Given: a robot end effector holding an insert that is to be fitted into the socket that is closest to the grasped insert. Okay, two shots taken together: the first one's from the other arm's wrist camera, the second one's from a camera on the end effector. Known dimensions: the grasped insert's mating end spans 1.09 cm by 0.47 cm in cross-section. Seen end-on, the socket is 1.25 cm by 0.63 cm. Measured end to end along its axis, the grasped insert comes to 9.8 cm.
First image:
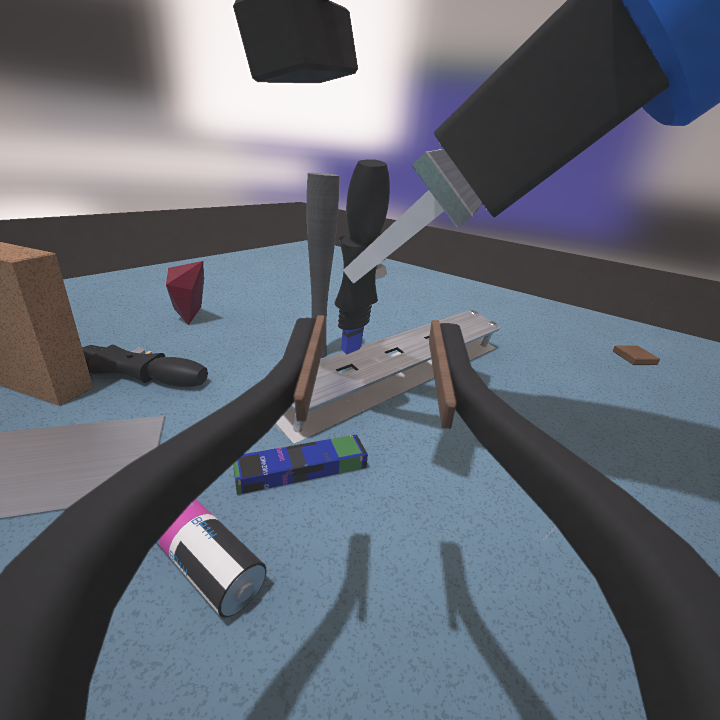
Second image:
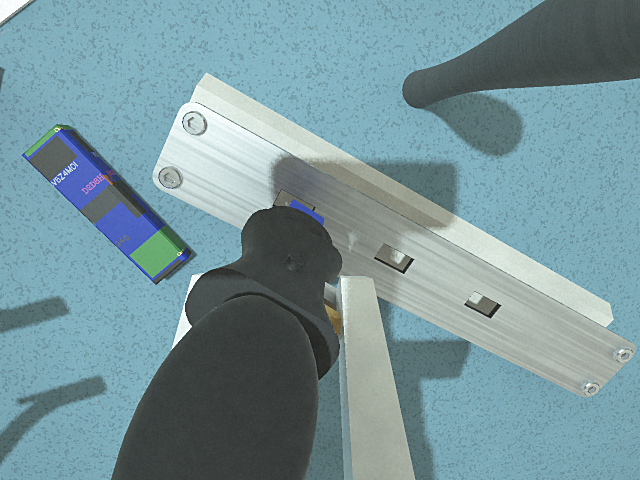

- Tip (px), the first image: [350, 350]
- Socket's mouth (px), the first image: [347, 369]
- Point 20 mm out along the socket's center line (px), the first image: [353, 340]
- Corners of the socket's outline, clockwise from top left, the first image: [335, 369], [351, 363], [358, 369], [342, 375]
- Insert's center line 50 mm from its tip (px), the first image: [360, 270]
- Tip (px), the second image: [305, 213]
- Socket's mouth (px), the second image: [294, 206]
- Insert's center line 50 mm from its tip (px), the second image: [279, 283]
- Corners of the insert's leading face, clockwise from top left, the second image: [296, 200], [321, 216], [314, 226], [289, 210]
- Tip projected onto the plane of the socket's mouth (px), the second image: [304, 202]
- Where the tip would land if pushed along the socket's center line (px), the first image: [347, 365]
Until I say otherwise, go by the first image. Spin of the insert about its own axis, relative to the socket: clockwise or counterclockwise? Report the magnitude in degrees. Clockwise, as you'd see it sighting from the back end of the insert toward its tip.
Clockwise, 3°
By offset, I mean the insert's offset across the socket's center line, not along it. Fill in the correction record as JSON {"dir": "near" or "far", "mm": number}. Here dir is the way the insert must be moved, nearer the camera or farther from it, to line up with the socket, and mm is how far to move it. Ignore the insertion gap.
{"dir": "near", "mm": 3.8}
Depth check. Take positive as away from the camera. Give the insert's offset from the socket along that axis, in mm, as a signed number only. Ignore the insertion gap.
+3.8
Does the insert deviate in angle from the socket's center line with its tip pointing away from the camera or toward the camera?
Away
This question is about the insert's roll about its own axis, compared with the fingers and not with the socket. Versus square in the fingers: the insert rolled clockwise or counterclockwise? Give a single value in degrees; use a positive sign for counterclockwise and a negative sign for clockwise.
-29
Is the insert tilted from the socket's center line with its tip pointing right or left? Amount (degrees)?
Right, 5°
